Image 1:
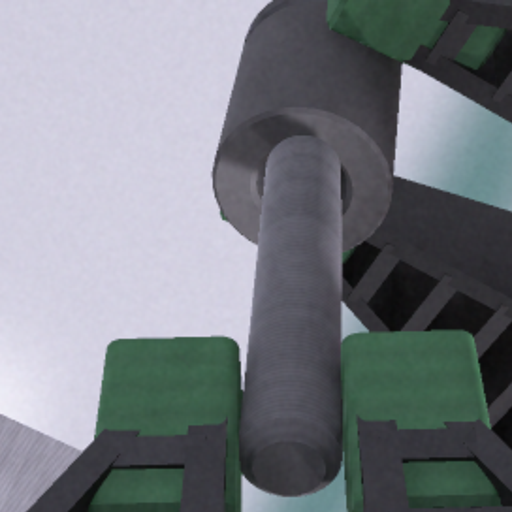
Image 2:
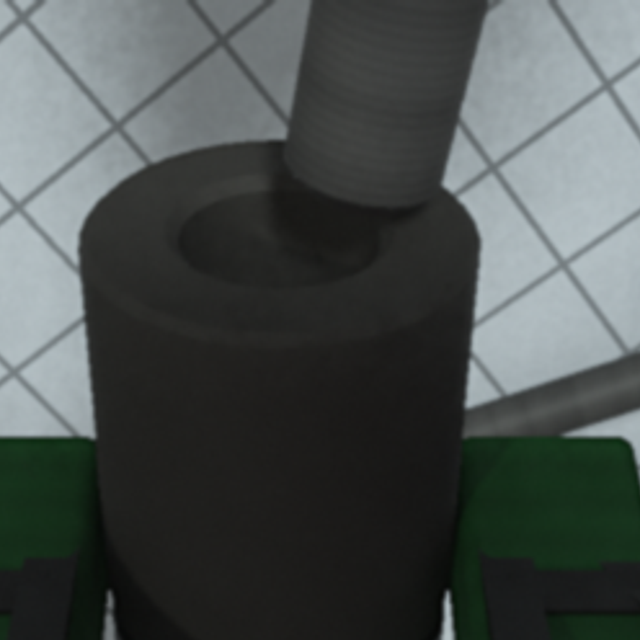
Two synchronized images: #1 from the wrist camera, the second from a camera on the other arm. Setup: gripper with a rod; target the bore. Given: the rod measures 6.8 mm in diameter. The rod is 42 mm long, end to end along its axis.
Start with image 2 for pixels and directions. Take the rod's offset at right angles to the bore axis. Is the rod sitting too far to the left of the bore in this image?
No

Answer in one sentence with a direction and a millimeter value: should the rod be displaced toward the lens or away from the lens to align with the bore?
It should be displaced 1 mm toward the lens.

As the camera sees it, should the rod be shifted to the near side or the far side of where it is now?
the near side

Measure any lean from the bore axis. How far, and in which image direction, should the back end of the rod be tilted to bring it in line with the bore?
9.4° to the left

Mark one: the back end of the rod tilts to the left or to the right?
right

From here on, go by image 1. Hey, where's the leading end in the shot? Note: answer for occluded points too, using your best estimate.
(303, 164)

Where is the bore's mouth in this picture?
(301, 189)

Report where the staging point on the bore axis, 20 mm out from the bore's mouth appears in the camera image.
(277, 335)

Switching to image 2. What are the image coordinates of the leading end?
(358, 188)

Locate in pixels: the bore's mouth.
(279, 227)

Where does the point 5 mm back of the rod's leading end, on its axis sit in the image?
(382, 75)

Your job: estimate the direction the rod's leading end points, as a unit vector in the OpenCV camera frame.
[-0.16, 0.72, 0.67]

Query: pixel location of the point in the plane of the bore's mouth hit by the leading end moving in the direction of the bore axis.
(357, 213)

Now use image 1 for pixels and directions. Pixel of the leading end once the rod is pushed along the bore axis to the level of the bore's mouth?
(304, 157)

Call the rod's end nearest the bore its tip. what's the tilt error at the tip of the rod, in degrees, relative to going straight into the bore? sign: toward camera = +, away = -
-8.9°

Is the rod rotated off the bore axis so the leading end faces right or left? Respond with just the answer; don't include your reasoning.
left

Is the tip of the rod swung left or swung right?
It's swung left.
